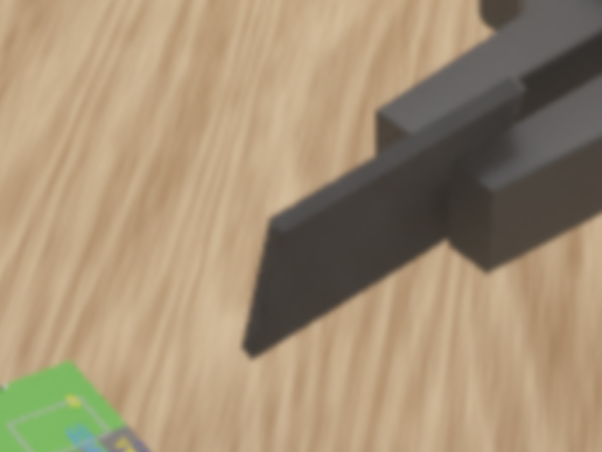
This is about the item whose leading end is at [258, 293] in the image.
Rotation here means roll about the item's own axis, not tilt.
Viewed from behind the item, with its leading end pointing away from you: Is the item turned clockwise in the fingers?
no
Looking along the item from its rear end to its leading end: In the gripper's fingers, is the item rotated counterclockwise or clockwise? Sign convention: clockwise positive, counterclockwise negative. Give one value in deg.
-17
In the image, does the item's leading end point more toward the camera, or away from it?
toward
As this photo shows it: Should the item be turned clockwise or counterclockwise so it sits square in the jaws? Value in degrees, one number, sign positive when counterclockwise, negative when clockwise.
17
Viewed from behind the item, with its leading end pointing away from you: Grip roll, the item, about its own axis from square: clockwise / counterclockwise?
counterclockwise
